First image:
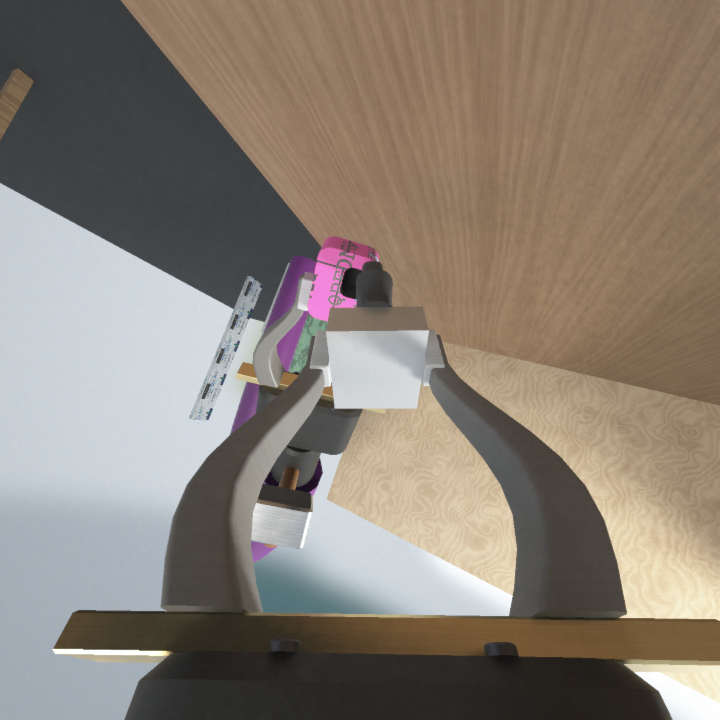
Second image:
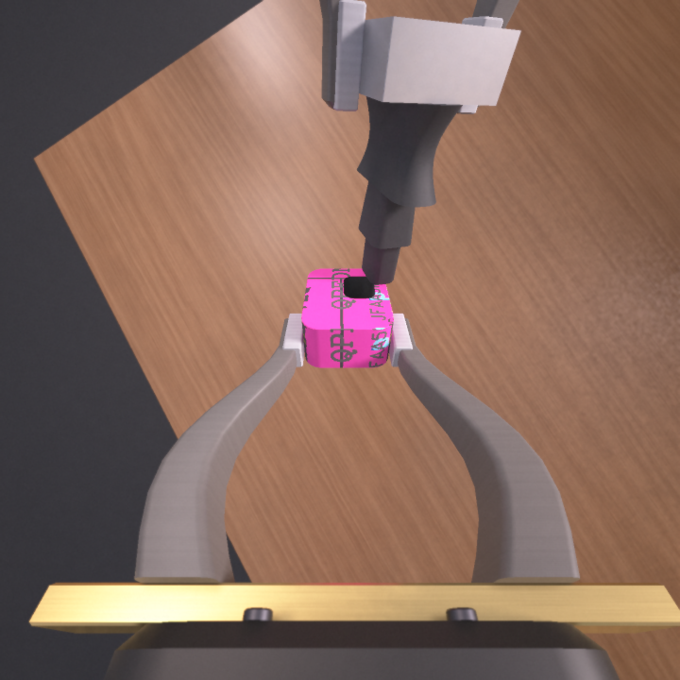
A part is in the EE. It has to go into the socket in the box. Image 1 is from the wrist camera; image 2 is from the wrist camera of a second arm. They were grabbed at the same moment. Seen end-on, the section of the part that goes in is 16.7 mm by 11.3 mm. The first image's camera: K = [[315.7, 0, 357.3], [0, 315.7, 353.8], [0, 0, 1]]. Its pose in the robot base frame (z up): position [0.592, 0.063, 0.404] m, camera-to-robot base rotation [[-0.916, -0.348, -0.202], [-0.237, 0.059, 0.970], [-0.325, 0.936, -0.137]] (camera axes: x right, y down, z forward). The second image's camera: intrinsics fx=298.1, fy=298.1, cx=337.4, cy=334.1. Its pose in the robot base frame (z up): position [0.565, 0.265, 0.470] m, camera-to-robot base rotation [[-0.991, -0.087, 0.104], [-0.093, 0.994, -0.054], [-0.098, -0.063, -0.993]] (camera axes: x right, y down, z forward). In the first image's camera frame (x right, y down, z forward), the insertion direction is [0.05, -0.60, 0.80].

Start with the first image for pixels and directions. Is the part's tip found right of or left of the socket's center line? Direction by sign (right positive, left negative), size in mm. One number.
10

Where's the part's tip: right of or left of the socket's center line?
right

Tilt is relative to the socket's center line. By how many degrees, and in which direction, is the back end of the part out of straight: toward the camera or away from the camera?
4.1°, away from the camera

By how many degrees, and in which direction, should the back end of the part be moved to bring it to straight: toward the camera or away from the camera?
4.1°, toward the camera

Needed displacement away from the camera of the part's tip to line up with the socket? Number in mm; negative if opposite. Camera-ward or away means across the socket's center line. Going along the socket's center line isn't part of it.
7

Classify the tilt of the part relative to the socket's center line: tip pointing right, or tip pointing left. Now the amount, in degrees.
left, 2.5°

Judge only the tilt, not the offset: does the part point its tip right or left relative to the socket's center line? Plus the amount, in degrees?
left, 2.5°

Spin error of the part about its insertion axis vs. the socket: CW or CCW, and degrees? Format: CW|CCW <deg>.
CCW 17.0
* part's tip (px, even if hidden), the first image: [372, 274]
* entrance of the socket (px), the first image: [353, 283]
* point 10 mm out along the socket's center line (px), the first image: [352, 291]
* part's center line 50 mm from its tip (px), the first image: [374, 328]
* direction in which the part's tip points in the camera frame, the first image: [0.02, -0.66, 0.75]
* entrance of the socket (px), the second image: [358, 286]
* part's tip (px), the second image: [377, 274]
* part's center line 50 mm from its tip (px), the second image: [398, 146]
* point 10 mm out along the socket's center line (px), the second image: [359, 265]
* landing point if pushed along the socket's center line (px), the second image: [376, 276]
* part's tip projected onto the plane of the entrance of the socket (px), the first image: [372, 273]

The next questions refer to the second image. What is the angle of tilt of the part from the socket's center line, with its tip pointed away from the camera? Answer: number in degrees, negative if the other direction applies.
3.2

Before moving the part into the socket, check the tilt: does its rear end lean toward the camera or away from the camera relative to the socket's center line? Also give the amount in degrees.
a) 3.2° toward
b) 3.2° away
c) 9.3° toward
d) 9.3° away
a

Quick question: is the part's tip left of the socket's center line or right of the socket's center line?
right

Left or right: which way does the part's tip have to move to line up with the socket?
left
